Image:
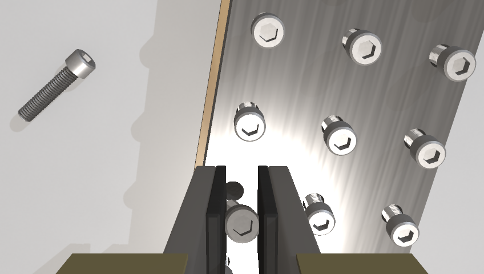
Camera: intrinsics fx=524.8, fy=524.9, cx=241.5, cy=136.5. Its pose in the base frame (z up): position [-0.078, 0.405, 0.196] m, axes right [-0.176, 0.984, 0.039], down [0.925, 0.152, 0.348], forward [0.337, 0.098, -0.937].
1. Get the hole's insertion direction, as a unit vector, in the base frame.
[0.00, 0.00, -1.00]
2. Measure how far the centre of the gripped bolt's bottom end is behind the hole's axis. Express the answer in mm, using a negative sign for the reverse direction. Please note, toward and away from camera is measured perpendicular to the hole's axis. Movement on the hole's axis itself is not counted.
0.3
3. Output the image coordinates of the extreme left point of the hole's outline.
(221, 191)
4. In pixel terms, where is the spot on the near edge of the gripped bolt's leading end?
(230, 199)
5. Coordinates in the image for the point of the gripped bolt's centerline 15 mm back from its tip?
(237, 216)
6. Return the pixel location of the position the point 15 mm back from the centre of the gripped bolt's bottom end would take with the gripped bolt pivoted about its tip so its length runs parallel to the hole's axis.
(232, 239)
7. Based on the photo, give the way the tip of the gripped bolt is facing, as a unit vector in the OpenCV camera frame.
[-0.11, 0.01, 0.99]
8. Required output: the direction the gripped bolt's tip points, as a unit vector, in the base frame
[0.36, -0.01, -0.93]
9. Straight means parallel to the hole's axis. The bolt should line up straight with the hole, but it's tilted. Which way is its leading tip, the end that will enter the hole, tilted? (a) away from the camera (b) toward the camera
a
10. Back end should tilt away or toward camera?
away
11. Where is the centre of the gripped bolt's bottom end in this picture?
(231, 208)
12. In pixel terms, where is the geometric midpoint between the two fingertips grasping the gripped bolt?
(241, 207)
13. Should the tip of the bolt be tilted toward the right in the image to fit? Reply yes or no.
yes
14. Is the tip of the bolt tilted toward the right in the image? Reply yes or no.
no
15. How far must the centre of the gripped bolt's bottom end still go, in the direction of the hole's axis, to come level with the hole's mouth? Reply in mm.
9.6 mm
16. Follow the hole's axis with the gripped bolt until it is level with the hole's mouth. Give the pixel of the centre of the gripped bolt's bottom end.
(230, 192)
